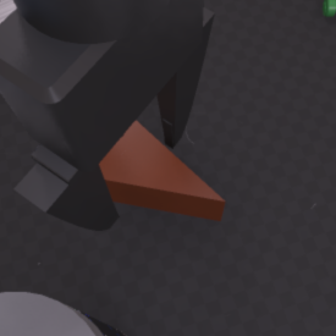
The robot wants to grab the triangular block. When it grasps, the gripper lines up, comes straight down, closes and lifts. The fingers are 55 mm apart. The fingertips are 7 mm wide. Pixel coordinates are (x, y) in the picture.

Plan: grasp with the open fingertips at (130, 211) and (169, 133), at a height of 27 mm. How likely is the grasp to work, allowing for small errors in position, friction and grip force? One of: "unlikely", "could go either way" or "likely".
likely
